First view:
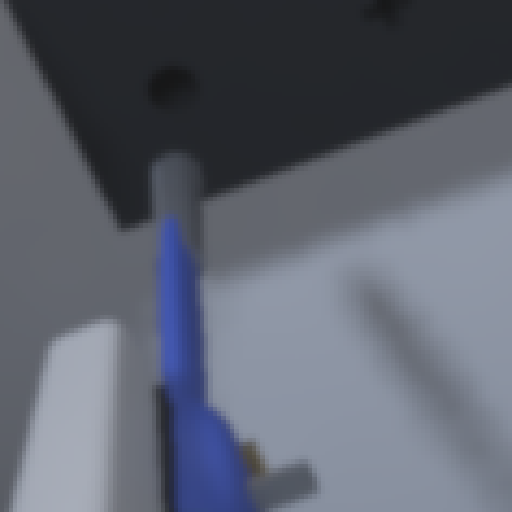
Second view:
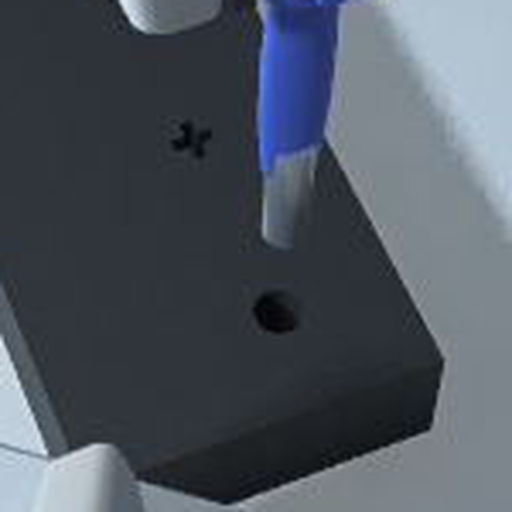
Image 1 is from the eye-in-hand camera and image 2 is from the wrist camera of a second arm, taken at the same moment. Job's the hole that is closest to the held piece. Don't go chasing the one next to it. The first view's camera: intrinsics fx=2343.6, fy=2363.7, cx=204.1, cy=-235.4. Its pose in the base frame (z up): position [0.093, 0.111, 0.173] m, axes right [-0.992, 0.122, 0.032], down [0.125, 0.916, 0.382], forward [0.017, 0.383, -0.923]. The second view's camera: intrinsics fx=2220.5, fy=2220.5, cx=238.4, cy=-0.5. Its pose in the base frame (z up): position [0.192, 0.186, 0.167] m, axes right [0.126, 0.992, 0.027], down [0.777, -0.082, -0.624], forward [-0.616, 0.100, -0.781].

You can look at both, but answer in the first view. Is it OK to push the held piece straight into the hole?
Yes. It's lined up and straight, so slide it straight in.
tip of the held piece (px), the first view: (176,172)
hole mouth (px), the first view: (173,89)
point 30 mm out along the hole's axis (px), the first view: (182,318)
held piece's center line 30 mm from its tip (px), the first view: (186,435)
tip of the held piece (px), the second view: (285,230)
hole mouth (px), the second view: (278,311)
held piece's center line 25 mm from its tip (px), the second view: (301,29)
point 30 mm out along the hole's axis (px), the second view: (296,91)
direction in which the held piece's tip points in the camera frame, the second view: [-0.03, 0.62, 0.78]
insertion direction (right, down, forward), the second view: [-0.03, 0.62, 0.78]
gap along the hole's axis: 12 mm
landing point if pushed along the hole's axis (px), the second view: (278,311)
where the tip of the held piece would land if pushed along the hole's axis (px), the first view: (173,89)
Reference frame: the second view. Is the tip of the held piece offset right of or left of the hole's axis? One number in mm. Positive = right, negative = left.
0
